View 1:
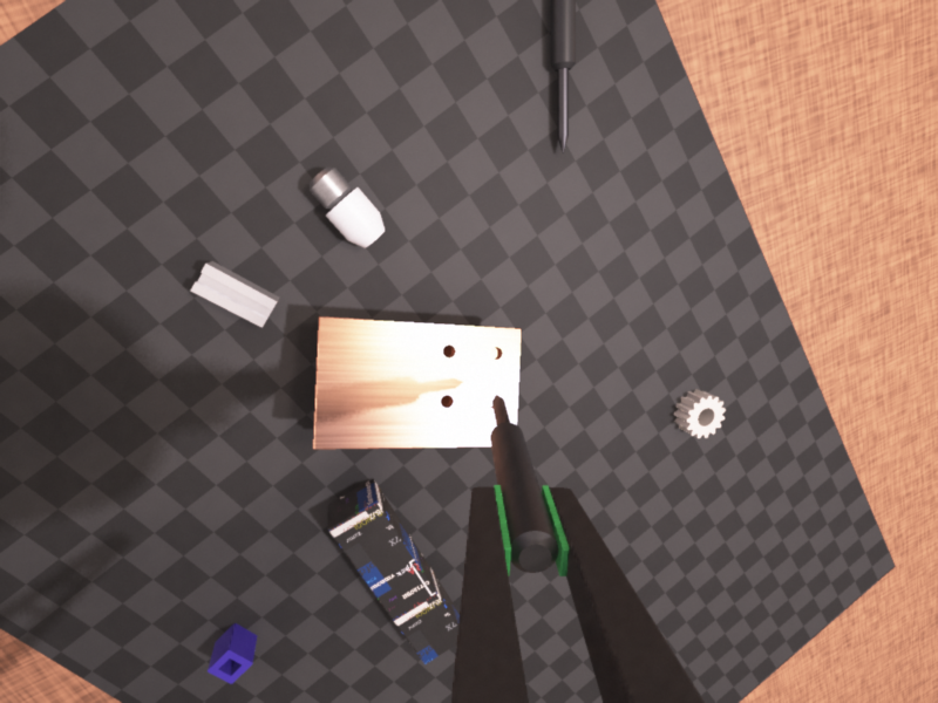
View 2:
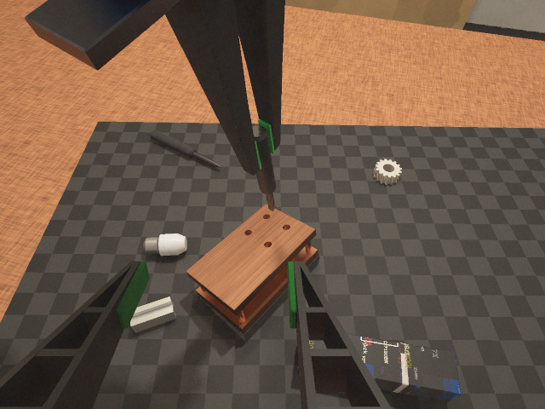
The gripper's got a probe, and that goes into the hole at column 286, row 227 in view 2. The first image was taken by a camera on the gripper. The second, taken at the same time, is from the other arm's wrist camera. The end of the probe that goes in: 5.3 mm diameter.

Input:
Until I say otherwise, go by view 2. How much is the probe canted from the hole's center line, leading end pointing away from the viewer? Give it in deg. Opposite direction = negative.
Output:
21.3
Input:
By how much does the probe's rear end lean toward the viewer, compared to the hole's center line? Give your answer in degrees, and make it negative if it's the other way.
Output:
21.3
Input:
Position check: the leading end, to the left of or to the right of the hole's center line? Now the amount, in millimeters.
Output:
8 mm left
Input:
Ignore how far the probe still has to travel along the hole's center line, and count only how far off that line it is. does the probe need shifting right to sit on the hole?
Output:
yes
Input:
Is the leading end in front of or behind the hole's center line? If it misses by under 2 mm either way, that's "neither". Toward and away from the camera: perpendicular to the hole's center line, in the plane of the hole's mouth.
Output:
neither
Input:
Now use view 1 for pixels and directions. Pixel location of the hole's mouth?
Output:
x=494, y=402
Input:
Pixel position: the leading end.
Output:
x=496, y=395
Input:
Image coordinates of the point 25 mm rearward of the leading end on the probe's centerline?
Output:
x=502, y=420
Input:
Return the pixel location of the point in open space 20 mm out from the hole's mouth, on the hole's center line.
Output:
x=510, y=407
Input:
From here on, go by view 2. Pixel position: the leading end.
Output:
x=272, y=211
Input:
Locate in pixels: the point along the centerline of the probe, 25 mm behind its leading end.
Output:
x=269, y=196
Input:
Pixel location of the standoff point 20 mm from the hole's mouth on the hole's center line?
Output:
x=283, y=209
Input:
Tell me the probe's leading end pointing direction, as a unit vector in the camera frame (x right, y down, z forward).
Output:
[0.09, 0.45, 0.89]
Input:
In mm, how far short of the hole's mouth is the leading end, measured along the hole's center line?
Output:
20 mm
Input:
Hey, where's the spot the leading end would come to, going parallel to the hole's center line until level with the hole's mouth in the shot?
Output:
x=276, y=229
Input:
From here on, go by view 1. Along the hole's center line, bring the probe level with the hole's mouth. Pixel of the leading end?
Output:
x=481, y=390
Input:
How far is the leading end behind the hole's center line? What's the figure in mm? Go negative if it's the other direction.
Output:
-8
